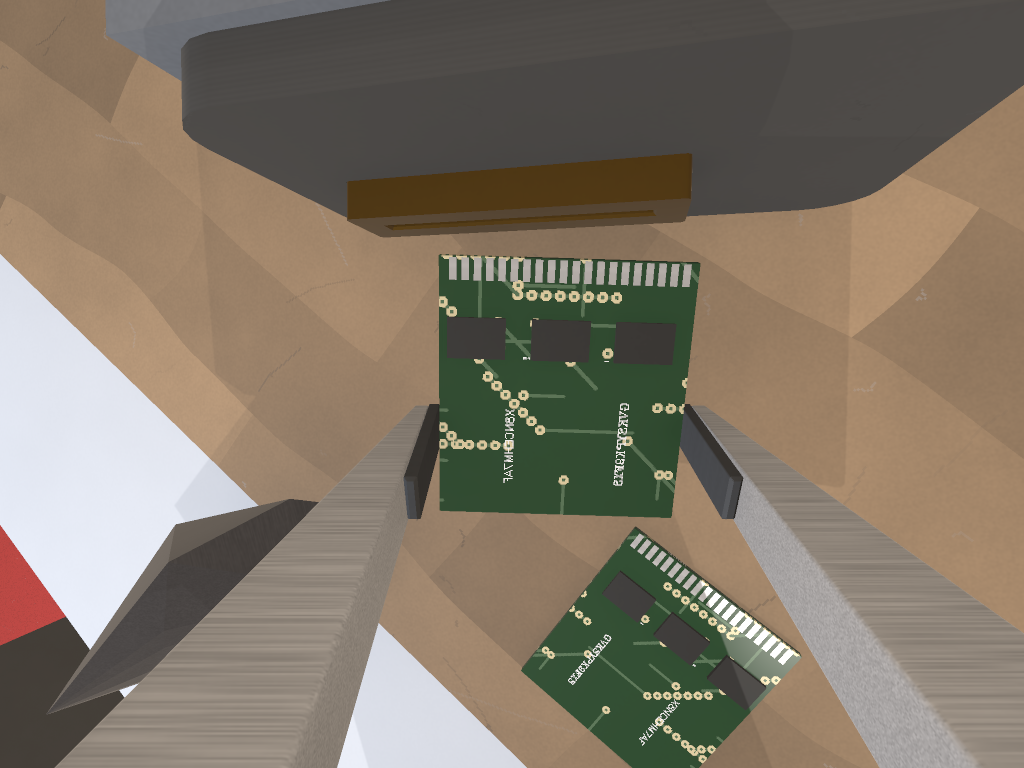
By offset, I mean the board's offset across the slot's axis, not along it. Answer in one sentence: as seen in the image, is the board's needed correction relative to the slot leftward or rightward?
Its needed correction is leftward.

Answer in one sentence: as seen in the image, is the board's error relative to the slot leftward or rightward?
Its error is rightward.

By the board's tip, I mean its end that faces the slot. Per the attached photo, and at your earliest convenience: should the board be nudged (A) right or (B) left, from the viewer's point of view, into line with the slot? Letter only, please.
B

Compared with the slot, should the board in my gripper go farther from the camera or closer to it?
It should go closer to the camera.

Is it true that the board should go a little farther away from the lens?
No

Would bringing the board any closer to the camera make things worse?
No

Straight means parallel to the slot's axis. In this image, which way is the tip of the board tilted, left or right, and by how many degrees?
Right, 2 degrees

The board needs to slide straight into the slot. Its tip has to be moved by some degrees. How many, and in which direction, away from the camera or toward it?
11 degrees, away from the camera.

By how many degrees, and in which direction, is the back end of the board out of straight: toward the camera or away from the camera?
11°, away from the camera
